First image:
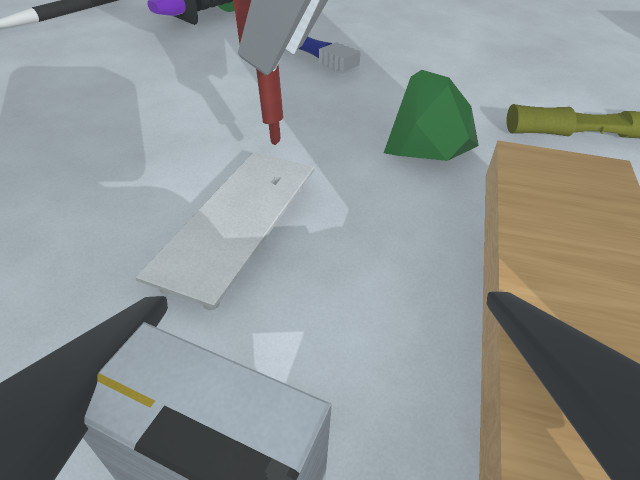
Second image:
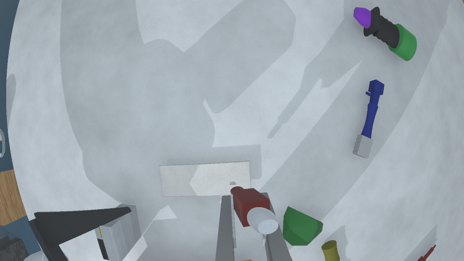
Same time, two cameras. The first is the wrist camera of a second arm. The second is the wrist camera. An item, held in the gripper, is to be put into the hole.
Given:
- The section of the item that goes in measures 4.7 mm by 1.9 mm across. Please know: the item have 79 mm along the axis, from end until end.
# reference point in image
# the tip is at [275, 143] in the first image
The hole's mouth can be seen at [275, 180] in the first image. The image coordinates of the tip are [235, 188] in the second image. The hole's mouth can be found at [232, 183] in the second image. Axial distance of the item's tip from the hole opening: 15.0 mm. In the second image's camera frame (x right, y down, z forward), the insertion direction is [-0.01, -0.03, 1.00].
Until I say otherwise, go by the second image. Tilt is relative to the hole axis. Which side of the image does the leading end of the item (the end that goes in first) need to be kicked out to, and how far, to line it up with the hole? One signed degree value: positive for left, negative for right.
-7°
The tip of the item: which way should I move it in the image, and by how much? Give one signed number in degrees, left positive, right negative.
-7°
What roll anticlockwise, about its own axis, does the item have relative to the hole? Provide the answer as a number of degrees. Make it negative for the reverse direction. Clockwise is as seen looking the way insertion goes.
0
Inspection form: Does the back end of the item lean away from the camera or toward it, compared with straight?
The back end leans 7° toward the camera.
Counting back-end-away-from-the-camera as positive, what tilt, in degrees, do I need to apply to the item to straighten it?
7 degrees
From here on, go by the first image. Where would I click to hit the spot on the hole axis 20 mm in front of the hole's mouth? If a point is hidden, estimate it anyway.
[273, 132]
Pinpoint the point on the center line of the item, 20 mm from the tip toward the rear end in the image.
[269, 85]
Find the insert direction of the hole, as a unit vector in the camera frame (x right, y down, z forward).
[-0.02, 0.73, 0.69]
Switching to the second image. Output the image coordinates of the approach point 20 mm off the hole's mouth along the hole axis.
[233, 191]
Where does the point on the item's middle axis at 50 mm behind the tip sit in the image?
[250, 206]
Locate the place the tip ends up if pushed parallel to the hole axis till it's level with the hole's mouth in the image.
[234, 182]
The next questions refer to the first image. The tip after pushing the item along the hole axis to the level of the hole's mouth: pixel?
[277, 178]
